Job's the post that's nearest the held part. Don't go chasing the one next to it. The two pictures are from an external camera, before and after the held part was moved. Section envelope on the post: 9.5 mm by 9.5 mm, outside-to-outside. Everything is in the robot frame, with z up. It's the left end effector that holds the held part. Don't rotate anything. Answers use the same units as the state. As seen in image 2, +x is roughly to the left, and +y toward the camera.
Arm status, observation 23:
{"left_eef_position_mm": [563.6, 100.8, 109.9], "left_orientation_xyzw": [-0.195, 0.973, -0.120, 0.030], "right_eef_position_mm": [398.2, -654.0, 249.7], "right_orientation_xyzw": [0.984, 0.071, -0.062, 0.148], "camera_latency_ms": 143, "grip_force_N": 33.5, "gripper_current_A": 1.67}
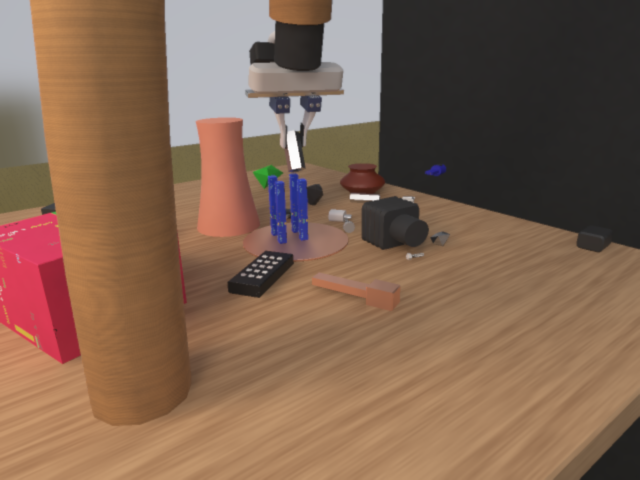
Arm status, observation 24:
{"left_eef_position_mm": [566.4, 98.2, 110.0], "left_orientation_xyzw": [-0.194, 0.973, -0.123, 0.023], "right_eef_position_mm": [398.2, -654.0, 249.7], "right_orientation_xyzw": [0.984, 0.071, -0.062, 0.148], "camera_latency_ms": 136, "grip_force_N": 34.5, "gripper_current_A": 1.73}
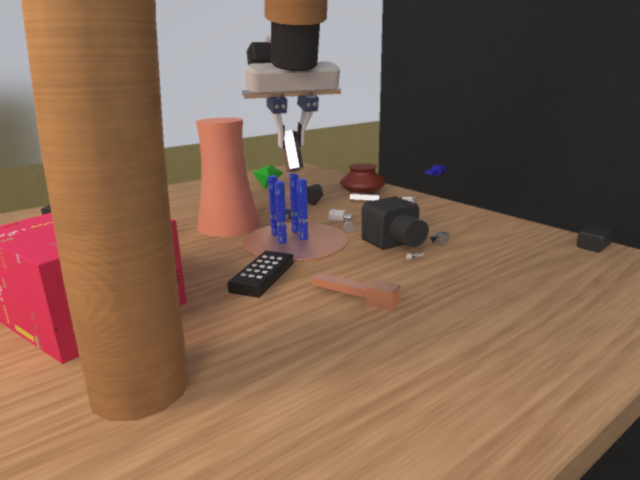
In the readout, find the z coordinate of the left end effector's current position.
110.0
